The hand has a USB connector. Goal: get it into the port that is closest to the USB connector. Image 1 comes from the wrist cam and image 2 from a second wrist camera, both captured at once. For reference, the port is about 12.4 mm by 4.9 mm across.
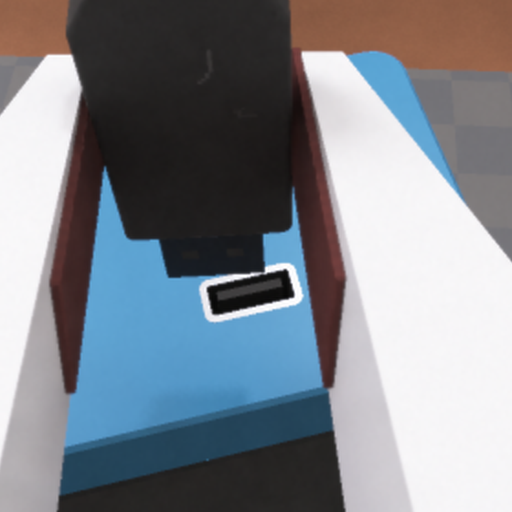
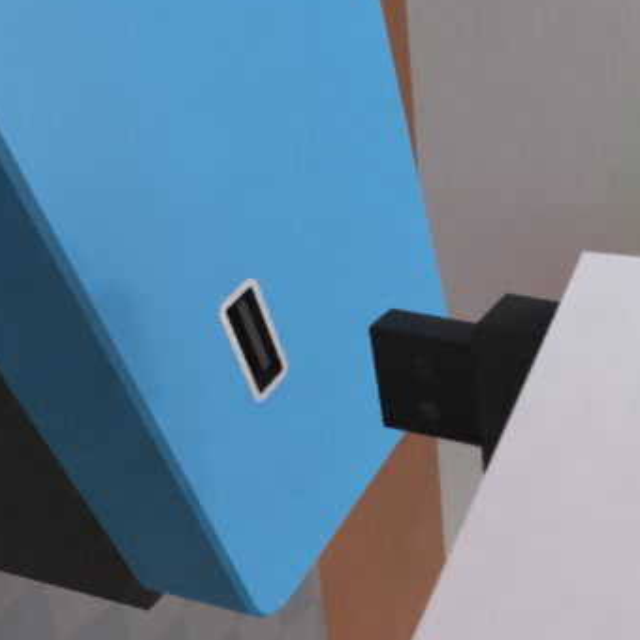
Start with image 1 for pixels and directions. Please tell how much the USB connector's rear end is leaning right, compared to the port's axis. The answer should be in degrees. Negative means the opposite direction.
0

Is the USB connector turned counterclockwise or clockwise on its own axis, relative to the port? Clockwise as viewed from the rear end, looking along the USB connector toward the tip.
Clockwise

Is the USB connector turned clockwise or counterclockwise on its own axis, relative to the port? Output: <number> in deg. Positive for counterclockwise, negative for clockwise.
-11

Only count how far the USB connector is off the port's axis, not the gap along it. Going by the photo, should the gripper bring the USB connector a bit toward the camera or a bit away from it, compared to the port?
A bit away from the camera, 5.5 mm.

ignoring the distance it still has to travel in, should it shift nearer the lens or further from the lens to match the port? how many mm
further from the lens, 5.5 mm

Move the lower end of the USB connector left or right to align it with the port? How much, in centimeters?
0.41 cm right
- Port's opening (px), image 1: (250, 292)
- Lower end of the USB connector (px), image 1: (215, 260)
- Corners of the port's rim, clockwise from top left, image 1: (205, 286), (287, 268), (296, 297), (212, 316)
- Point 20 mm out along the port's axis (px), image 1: (244, 220)
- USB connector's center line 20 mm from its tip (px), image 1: (202, 168)
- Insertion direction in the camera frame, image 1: [0.06, 0.60, 0.80]
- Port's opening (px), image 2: (255, 341)
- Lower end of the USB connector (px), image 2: (386, 368)
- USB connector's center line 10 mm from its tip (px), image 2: (475, 385)
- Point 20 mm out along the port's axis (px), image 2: (413, 371)
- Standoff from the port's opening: 2.05 cm
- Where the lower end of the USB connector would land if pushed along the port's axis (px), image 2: (214, 335)
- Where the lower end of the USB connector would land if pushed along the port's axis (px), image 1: (226, 330)
